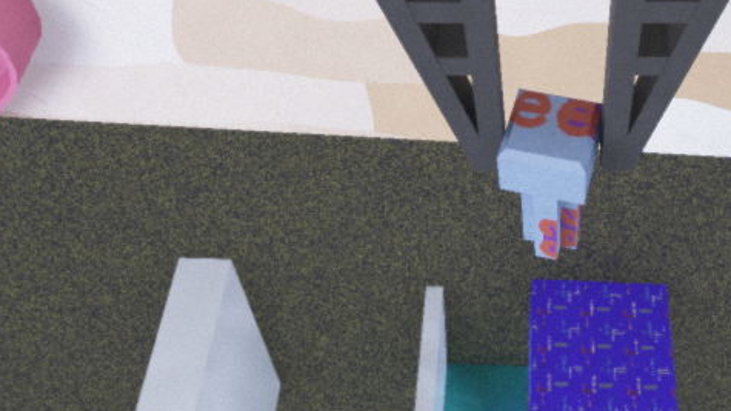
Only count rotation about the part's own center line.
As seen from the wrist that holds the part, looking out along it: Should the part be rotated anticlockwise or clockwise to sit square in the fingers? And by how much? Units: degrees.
Anticlockwise, 13°
